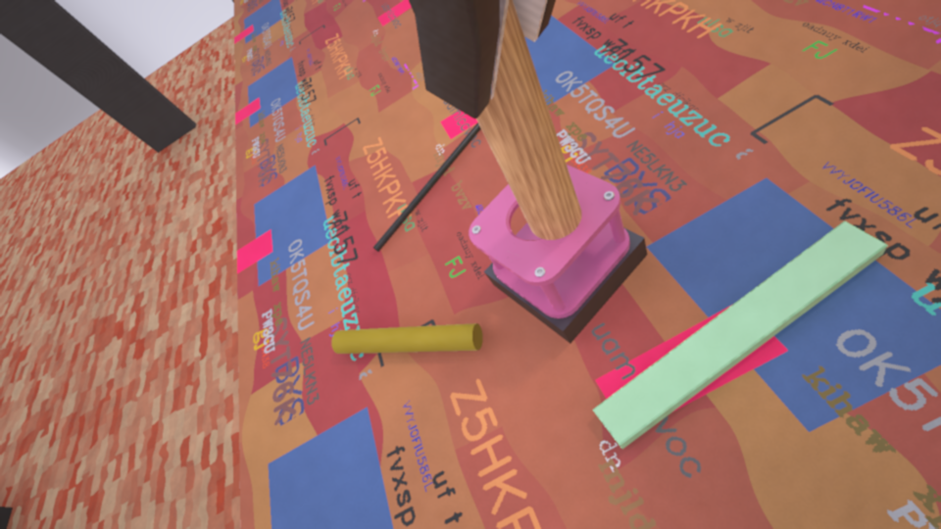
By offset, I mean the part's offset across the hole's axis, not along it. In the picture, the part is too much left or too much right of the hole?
Too much right

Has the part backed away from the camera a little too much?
No

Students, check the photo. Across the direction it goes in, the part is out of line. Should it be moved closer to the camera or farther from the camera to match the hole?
Farther
